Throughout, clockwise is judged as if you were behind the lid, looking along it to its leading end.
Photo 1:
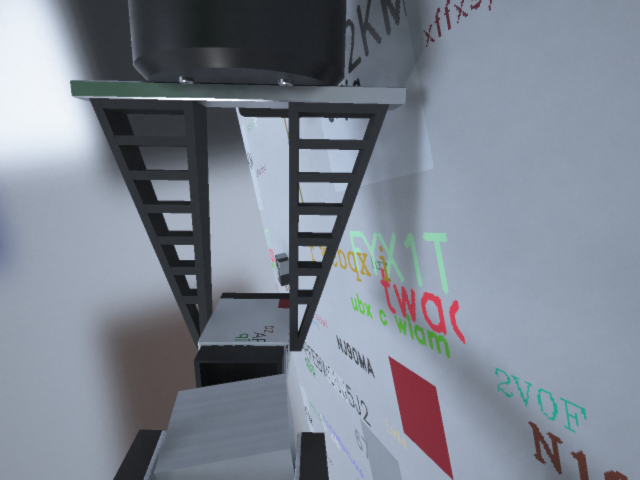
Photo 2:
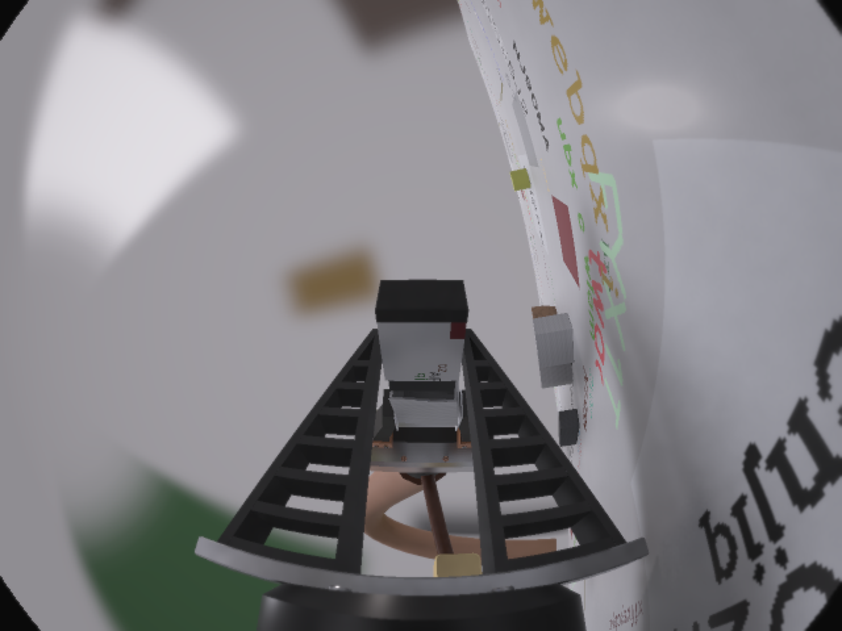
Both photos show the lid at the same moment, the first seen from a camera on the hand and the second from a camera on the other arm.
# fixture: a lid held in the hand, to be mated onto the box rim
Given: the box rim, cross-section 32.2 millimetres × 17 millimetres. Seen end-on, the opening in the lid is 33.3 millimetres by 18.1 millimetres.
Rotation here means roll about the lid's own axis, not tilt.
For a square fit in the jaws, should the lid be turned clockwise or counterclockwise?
Clockwise

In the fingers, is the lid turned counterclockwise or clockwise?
Counterclockwise

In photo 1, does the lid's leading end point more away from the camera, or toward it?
Away
